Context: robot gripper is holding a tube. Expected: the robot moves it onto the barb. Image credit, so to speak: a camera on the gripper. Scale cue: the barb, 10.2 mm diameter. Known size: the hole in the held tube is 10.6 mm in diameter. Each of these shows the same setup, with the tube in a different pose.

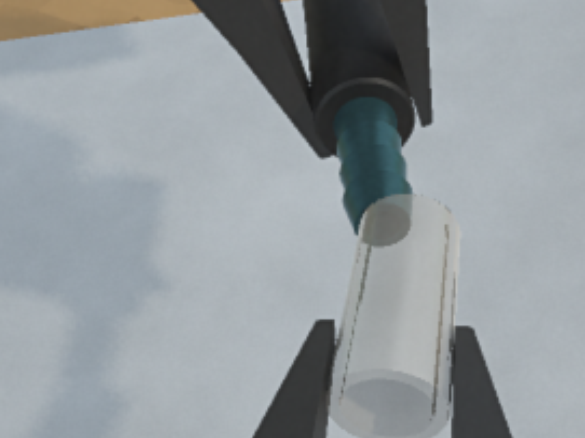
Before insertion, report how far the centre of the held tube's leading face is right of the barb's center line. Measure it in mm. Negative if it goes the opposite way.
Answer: 4
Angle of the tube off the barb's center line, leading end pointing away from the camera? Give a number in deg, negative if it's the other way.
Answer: 2
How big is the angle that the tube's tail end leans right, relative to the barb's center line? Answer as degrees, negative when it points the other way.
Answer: -12

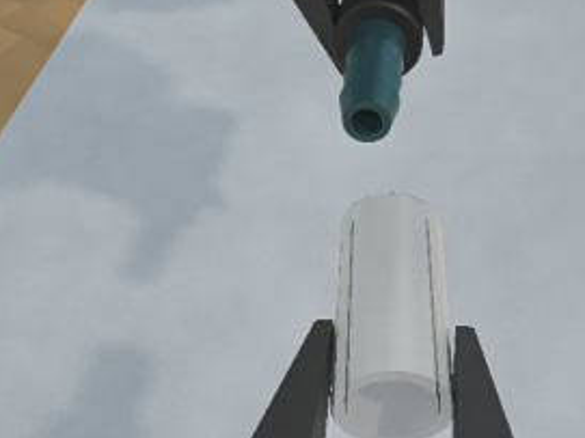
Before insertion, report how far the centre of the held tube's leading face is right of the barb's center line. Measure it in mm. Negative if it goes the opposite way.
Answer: 5
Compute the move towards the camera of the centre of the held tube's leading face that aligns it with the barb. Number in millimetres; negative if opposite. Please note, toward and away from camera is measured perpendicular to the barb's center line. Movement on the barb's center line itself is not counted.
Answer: -1
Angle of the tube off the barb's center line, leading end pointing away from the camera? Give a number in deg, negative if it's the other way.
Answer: 1
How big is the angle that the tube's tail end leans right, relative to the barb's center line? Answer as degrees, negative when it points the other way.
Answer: 4

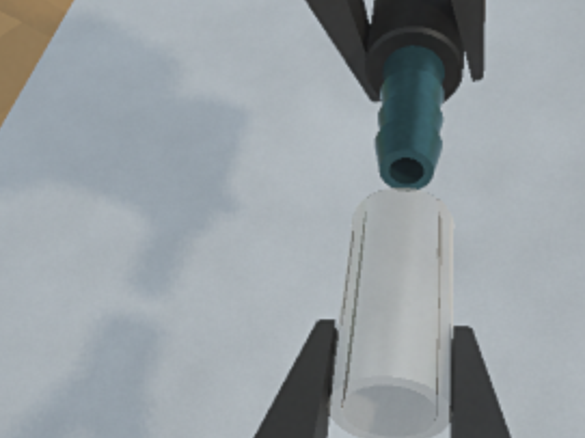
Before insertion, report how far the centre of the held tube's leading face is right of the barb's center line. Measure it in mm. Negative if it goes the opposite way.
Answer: 0
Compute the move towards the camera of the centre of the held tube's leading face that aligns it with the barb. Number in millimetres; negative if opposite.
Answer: 0
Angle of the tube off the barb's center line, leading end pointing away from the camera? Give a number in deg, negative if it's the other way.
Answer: 0
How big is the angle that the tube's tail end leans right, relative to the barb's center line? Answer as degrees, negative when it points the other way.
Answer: 0

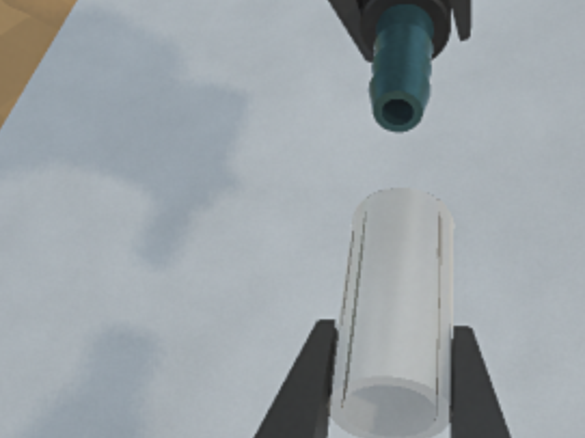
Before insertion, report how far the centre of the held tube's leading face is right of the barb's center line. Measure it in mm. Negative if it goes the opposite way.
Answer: 2
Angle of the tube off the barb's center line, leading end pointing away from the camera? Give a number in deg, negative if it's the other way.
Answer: -1
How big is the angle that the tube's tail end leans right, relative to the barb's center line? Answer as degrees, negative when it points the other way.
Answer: 0

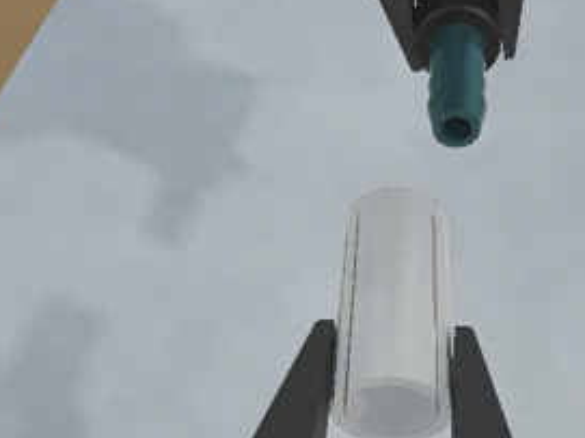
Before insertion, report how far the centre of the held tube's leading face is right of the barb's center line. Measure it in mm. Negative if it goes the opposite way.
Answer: -8
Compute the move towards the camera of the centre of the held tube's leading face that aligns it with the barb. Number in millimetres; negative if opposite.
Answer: -7
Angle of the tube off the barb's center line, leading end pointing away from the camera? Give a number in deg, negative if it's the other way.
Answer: 0
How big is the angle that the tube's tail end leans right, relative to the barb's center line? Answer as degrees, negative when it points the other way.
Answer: 2

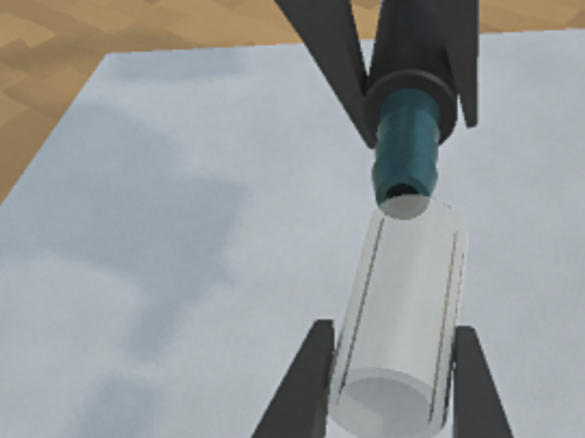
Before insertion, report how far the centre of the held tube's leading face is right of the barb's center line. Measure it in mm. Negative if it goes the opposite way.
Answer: 2
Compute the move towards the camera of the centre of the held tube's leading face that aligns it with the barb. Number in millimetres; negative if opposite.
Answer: -1
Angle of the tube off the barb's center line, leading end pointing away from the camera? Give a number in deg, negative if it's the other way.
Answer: -4
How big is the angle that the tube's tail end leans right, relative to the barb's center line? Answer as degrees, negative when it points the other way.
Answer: -5

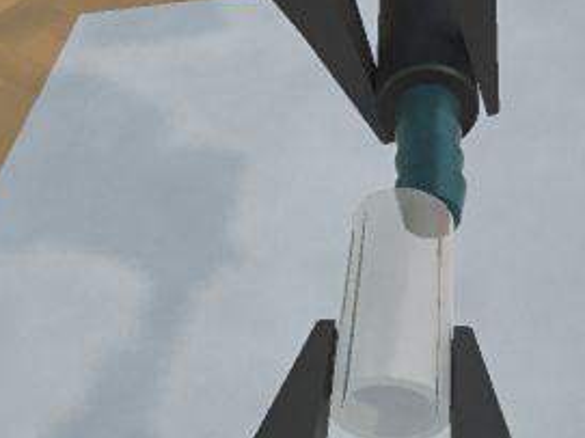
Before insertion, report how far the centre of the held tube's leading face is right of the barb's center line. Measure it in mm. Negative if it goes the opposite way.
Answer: -4
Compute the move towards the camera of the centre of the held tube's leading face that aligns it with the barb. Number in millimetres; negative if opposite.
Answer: 0
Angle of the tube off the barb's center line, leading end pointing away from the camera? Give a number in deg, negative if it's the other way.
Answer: -2
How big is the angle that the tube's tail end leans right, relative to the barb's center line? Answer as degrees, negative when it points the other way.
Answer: -3

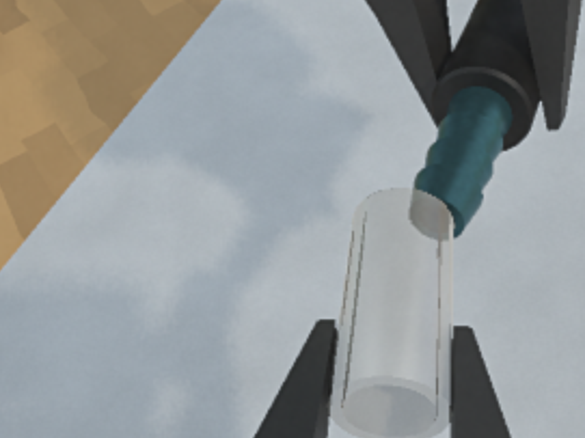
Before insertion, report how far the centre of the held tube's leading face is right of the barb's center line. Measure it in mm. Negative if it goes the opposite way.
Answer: -4
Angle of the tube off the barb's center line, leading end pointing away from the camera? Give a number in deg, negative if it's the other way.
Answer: 4
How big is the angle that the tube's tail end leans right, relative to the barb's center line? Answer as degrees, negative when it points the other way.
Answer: 14
